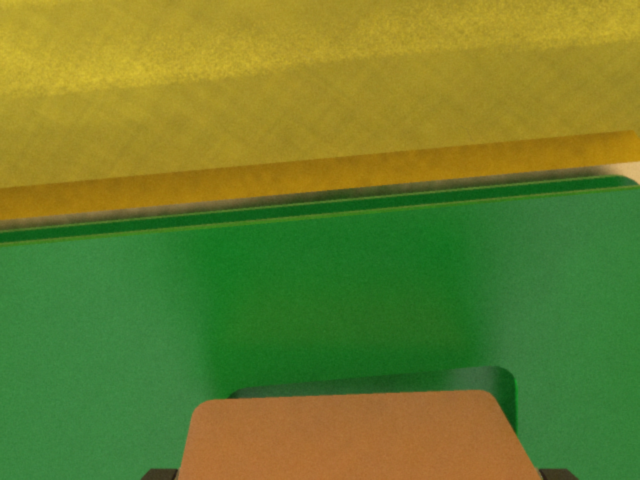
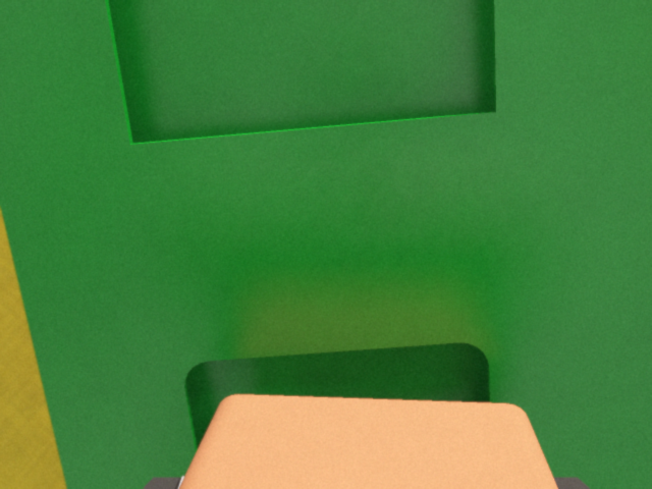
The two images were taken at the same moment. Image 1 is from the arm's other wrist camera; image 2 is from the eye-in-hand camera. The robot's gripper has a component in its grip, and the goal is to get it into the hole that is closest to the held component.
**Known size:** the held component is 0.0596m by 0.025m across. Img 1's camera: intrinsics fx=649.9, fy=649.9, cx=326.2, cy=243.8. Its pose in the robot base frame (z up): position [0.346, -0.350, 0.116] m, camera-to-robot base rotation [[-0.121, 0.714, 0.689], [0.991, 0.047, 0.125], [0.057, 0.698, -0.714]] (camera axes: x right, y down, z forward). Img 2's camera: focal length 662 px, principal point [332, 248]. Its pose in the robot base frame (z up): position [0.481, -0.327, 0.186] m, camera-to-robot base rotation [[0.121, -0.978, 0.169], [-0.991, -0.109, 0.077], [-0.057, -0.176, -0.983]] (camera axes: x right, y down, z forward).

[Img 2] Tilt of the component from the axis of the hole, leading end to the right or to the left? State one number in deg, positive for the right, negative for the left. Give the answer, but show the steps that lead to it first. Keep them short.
Leading end at [369, 455]
10 mm back along its center line: [369, 486]
If it were straight, that would be at [371, 487]
The difference has a component of 2.7 px to the left
At about 5.54 px/mm, that's 2.7 / 5.54 = 0.5 mm
Its rear end leans asin(0.5 / 10) = 3° that way, so its leading end points to the right
Answer: 3
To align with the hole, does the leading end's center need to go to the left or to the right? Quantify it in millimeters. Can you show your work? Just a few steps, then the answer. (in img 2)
Leading end at [369, 455], hole at [338, 413]
Gap along the axis ≈ 9.8 mm
Pushed straight in, it lands at [368, 428]
Its miss has a component of 29.2 px to the right
Scale that way ≈ 4.8 px/mm
Offset = 29.2 / 4.8 = 6.1 mm
Answer: 6.1 mm left
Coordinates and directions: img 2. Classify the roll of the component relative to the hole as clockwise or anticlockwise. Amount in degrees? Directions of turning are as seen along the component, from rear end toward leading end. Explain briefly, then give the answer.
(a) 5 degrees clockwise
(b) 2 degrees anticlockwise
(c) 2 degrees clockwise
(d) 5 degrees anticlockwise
Across its leading end, its midline runs from [222, 449] to [521, 461]
Matched to the hole, that would run from [223, 461] to [522, 449]
So it's rolled about 5° clockwise
Answer: a
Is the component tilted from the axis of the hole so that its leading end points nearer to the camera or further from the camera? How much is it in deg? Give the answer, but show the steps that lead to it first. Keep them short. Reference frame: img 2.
Leading end at [369, 455]
10 mm back along its center line: [369, 486]
If it were straight, that would be at [371, 487]
The difference has a component of 1.3 px nearer to the camera
At about 4.74 px/mm, that's 1.3 / 4.74 = 0.3 mm
Its rear end leans asin(0.3 / 10) = 2° that way, so its leading end points further from the camera
Answer: 2 degrees further
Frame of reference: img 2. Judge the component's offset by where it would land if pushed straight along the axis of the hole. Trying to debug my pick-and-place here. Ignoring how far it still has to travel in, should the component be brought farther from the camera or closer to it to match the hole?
Closer
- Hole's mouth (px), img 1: [372, 434]
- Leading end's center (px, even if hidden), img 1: [346, 447]
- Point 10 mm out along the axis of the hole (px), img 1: [376, 463]
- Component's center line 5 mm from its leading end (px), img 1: [348, 463]
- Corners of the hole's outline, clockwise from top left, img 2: [180, 363], [488, 340], [491, 461], [200, 480]
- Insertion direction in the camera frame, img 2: [0.02, -0.28, 0.96]
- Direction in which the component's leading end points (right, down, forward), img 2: [0.07, -0.26, 0.96]
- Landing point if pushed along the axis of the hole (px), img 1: [343, 419]
